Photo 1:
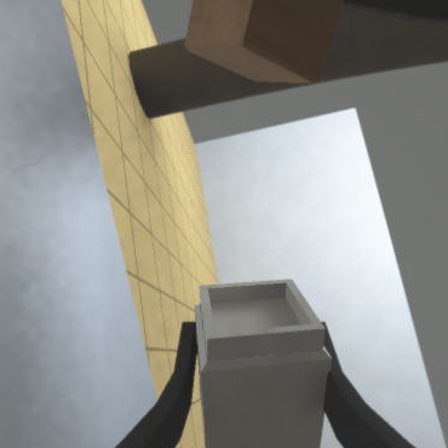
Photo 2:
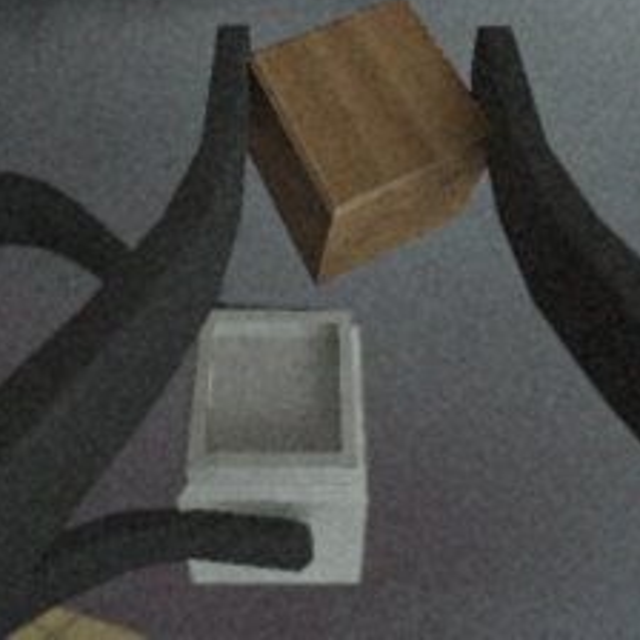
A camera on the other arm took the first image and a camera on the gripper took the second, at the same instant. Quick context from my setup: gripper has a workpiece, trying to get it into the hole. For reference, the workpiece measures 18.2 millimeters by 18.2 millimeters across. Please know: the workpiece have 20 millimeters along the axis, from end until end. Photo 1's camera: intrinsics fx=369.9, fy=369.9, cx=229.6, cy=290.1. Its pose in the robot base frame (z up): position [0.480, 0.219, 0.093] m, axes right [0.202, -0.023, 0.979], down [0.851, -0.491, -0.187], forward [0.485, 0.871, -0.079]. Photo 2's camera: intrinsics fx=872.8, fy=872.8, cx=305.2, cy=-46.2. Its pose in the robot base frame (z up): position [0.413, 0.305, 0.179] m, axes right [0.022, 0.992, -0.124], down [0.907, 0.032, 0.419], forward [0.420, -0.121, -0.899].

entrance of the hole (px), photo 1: (255, 304)
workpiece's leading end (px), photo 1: (250, 67)
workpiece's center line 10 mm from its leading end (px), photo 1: (265, 3)
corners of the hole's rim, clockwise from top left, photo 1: (207, 288), (286, 282), (312, 324), (215, 332)
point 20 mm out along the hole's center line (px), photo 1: (256, 213)
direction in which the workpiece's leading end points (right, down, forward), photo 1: [-0.25, 0.91, 0.34]
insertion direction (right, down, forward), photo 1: [0.02, 0.89, 0.45]
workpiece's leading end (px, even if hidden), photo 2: (348, 180)
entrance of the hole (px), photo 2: (274, 383)
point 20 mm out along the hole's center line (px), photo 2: (271, 303)
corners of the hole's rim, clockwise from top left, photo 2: (214, 321), (338, 322), (342, 452), (201, 452)
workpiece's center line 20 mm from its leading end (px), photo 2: (371, 94)
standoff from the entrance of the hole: 45 mm
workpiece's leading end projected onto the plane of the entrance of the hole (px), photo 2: (339, 384)
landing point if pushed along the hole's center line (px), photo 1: (248, 285)
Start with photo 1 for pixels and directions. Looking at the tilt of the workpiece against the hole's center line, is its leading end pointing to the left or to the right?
left
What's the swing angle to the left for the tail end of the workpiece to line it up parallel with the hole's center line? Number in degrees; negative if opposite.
15
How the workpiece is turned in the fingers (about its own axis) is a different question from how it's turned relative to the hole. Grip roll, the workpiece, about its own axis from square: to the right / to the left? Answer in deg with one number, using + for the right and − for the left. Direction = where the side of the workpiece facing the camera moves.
27
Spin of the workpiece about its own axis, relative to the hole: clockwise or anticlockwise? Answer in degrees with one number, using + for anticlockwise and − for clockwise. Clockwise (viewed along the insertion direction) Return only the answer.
28
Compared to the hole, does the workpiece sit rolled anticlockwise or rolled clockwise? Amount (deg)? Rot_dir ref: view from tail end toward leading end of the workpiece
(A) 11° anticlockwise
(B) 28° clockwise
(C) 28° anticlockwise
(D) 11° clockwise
C
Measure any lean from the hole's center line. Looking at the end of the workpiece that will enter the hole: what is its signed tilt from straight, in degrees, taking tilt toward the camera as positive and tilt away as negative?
7°
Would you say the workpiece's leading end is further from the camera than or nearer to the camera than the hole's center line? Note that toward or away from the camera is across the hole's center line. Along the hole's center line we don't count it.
further
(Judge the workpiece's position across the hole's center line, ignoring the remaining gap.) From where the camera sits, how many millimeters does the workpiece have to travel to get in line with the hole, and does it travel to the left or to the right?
2 mm, to the right
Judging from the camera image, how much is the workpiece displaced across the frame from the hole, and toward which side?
2 mm toward the left
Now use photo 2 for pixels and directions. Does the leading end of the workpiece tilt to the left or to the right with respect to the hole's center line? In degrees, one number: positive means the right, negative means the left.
-4
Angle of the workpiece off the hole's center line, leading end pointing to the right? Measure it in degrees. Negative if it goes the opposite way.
-4
